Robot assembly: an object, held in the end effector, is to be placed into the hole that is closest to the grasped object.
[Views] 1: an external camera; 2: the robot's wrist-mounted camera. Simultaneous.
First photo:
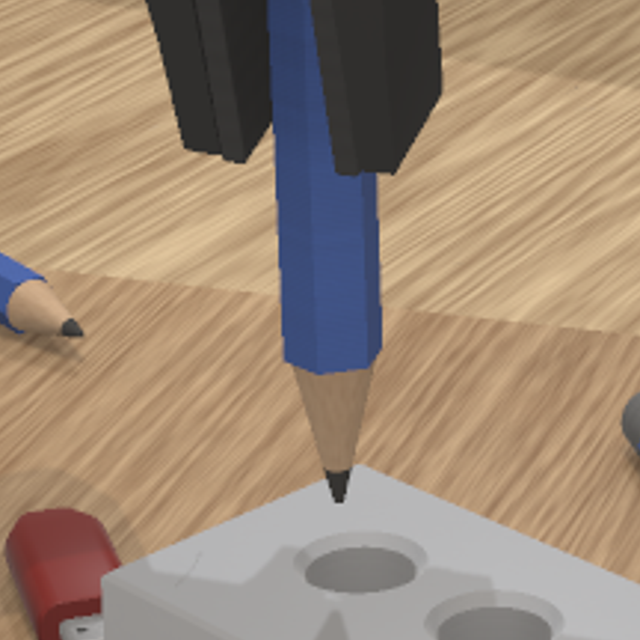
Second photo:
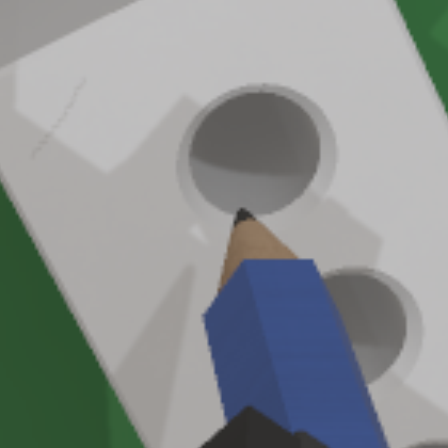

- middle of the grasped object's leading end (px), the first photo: [339, 501]
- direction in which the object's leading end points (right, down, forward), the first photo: [0.02, 0.96, 0.29]
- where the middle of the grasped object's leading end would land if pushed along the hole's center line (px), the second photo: [228, 173]

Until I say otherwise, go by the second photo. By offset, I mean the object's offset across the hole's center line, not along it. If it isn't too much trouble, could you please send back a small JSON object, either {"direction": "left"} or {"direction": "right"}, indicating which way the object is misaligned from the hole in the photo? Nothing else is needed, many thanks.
{"direction": "left"}

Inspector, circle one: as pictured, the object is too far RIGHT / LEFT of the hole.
Left
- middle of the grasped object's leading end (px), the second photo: [242, 214]
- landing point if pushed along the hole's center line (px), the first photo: [340, 569]
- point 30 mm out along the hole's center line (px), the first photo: [354, 277]
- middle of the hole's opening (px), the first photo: [360, 561]
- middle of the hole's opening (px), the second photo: [257, 160]
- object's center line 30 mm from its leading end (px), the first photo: [327, 212]
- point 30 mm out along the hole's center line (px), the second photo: [329, 354]

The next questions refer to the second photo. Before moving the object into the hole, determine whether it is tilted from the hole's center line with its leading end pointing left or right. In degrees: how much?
right, 1°
